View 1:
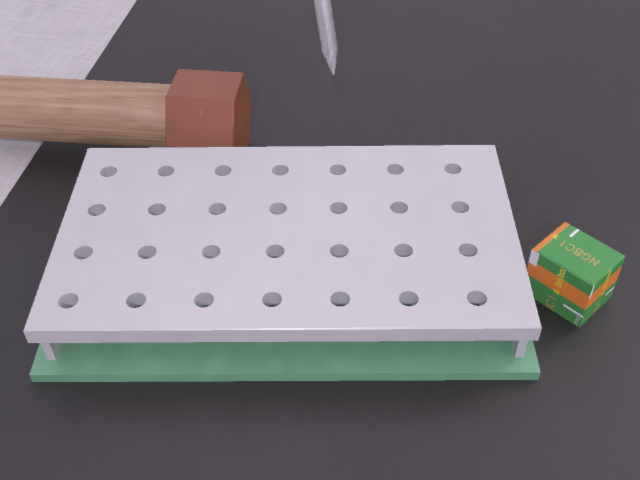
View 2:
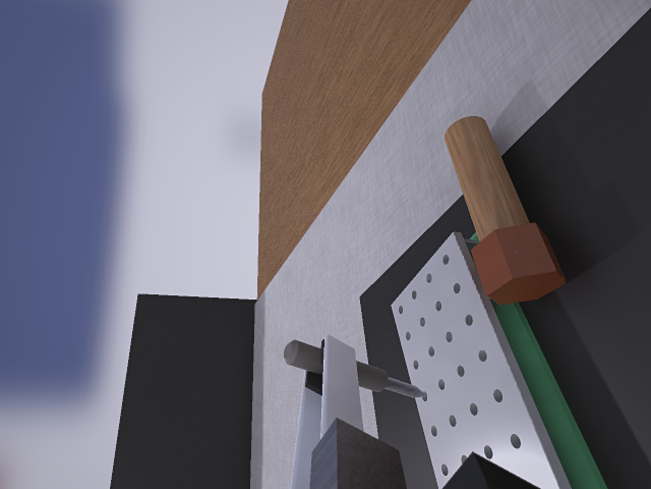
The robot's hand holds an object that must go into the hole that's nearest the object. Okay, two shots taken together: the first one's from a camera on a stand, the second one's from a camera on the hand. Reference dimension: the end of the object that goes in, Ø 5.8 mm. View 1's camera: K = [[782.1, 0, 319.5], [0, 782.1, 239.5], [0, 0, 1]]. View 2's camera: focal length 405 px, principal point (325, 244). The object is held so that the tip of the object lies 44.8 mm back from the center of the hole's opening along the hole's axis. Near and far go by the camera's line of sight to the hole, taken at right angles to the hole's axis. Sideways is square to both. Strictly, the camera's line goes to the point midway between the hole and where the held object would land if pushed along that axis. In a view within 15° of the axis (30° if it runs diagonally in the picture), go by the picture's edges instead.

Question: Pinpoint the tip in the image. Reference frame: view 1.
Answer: (333, 74)
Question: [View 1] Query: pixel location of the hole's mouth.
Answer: (337, 169)
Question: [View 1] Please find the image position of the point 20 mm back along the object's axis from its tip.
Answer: (324, 18)
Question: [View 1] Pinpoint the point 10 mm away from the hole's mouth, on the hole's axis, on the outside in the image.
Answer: (337, 149)
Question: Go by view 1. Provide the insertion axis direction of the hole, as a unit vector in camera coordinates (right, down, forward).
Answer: [0.01, 0.72, 0.70]
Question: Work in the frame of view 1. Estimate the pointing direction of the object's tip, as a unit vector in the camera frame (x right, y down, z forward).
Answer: [0.16, 0.88, 0.44]
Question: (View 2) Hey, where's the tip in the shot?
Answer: (426, 395)
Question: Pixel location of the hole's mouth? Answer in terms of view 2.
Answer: (498, 395)
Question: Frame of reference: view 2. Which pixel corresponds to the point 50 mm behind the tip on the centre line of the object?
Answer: (349, 370)
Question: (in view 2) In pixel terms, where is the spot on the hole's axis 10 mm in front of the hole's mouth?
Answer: (483, 396)
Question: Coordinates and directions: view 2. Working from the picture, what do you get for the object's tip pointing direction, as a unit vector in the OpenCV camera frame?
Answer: [0.81, 0.39, 0.43]
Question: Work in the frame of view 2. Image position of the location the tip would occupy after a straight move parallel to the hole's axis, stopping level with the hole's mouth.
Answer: (495, 393)
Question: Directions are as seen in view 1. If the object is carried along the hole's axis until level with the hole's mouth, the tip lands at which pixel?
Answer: (333, 171)
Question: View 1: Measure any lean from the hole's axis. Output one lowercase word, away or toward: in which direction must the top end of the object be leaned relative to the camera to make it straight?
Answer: toward
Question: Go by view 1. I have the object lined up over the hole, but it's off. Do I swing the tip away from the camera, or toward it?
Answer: Away from the camera.
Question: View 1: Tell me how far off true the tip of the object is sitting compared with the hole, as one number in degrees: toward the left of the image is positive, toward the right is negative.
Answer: -8.8°
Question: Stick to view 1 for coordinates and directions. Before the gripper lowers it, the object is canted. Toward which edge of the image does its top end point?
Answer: Left
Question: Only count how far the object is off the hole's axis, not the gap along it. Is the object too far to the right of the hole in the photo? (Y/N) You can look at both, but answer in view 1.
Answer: N
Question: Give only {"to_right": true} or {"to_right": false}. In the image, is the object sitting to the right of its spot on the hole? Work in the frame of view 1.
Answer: {"to_right": false}
